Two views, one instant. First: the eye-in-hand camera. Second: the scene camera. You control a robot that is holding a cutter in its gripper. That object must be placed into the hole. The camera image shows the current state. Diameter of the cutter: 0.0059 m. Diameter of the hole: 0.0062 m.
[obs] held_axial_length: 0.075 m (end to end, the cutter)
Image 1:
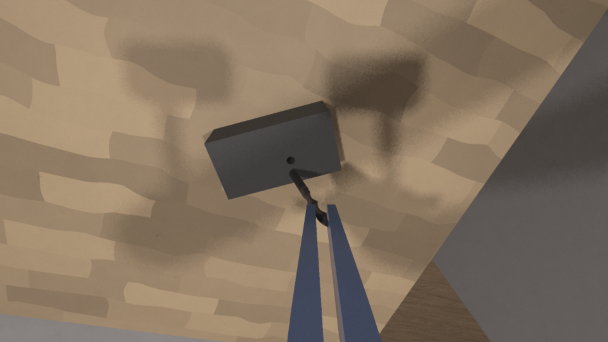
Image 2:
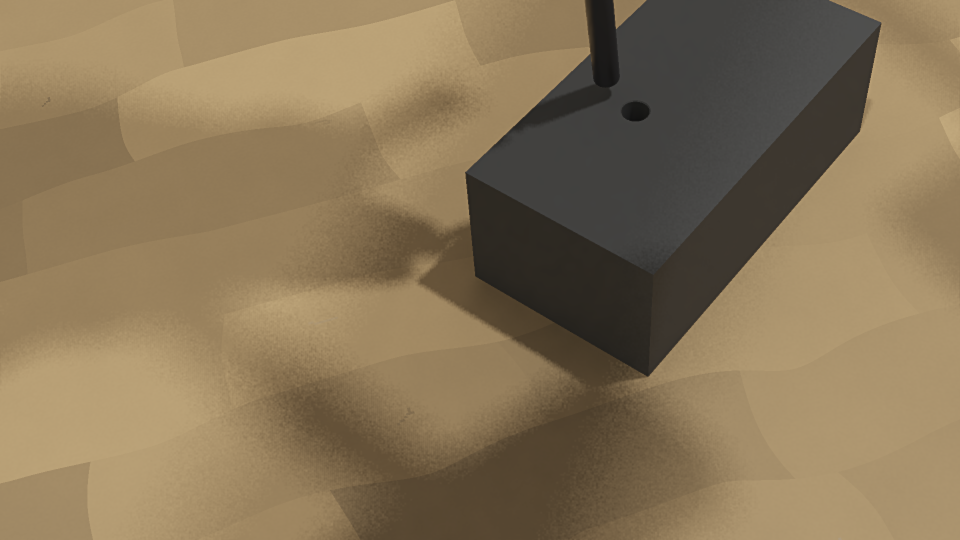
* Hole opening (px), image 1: (290, 160)
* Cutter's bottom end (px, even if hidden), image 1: (292, 173)
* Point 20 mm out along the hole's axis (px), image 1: (292, 172)
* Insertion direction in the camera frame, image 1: [-0.10, -0.43, 0.90]
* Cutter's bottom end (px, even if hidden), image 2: (606, 78)
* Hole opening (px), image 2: (635, 110)
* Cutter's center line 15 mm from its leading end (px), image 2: (602, 36)
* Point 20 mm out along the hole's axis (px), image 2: (637, 41)
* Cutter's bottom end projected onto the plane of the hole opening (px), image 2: (606, 91)
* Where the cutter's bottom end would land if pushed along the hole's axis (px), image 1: (292, 170)

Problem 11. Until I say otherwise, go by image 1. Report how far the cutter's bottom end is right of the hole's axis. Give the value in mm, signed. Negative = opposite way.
0.0

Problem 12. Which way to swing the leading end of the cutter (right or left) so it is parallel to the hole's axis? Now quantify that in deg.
Right, 10 degrees

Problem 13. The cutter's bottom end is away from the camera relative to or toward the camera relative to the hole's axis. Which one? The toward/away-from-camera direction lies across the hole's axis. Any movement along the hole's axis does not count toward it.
Away

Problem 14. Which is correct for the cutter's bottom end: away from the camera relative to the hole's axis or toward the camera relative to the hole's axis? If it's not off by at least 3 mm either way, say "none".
Away

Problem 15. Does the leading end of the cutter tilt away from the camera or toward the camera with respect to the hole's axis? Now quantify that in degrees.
Away, 5 degrees

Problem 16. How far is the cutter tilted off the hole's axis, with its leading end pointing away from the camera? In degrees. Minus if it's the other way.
5

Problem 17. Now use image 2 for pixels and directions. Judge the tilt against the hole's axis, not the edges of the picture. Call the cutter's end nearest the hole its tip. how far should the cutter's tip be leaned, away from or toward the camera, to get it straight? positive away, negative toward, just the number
-11°
